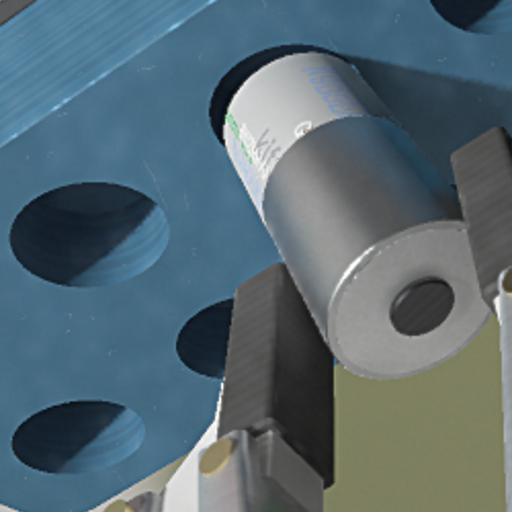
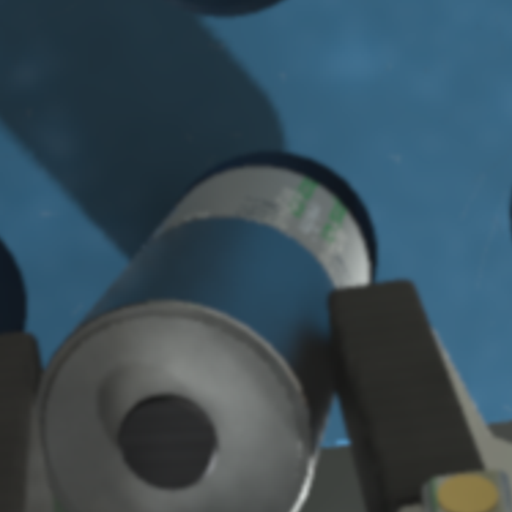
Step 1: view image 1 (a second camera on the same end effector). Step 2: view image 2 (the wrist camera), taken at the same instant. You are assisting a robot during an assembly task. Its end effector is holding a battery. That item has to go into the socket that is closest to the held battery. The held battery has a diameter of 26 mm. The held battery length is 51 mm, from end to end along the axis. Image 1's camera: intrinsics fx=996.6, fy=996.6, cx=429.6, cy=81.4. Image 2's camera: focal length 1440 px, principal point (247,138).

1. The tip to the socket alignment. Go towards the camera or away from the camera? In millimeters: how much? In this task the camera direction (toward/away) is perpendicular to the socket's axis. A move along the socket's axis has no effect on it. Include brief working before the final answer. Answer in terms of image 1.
Image 1: tip at (298,120), socket at (289,107)
Image 2: tip at (262,268), socket at (269,257)
Let g be the gap along the axis, d the offset away from image 1's camera, and s the offset to the right in image 1
s ≈ 1.1 mm
In image 1 it looks 2.4 mm out along the axis: 0.65 g + 0.76 d = 2.4
In image 2 it looks 0.9 mm out along the axis: 0.25 g - 0.78 d - 0.58 s = 0.9
Solving: g = 4.4 mm, d = -0.6 mm
Answer: Away, 0.6 mm

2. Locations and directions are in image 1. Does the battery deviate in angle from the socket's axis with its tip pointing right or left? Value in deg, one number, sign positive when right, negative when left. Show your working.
Tip at (298,120)
50 mm back along its center line: (420,303)
If it were straight, that would be at (354,363)
The difference has a component of 76.6 px right
At about 7.61 px/mm, that's 76.6 / 7.61 = 10.1 mm
Its tail end leans asin(10.1 / 50) = 12° that way, so its tip points left
Answer: -12

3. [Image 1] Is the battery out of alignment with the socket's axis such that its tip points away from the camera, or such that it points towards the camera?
Away
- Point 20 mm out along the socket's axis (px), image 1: (307,188)
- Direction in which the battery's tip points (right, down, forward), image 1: [-0.42, -0.45, 0.79]
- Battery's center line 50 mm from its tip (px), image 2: (170,439)
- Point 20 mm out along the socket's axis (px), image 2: (283,300)
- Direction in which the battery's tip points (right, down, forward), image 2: [0.18, -0.22, 0.96]
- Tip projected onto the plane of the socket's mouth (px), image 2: (260,259)
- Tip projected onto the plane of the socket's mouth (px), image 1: (295,104)

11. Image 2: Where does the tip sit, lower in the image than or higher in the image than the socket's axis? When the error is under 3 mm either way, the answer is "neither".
neither
